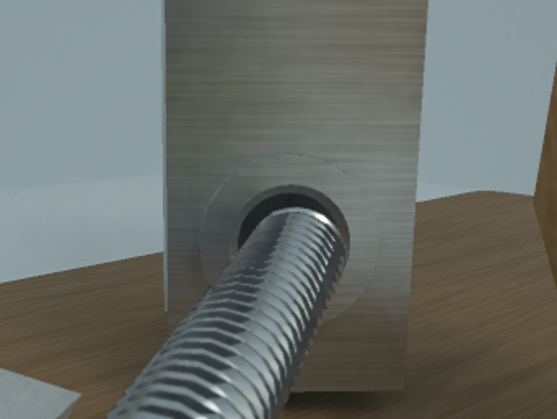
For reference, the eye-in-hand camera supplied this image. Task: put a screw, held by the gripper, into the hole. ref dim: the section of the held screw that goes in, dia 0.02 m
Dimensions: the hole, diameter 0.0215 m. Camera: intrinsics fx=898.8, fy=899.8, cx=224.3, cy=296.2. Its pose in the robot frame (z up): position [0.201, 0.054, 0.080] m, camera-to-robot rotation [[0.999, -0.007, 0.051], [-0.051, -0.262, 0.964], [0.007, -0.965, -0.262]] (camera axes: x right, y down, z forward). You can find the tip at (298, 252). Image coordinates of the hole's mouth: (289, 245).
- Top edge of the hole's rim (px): (290, 194)
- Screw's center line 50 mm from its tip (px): (233, 359)
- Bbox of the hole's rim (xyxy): [238, 194, 340, 294]
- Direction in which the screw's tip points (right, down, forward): [0.27, -0.37, 0.89]
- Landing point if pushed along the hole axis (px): (294, 245)

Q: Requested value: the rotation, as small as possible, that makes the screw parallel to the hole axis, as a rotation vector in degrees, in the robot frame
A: [-7, 0, 19]

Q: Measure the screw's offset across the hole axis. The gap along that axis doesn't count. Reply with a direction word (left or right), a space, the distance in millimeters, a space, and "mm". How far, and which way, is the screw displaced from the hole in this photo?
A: right 1 mm

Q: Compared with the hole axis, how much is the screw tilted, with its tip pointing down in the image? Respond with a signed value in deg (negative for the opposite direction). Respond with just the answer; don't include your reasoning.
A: -7

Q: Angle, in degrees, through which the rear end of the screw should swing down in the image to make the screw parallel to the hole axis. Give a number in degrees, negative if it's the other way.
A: -7

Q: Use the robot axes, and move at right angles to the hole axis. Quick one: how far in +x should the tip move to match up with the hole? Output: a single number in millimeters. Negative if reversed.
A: -1

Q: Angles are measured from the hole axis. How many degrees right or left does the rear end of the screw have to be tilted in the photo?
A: 19° right.

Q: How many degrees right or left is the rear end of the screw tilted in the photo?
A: 19° left.
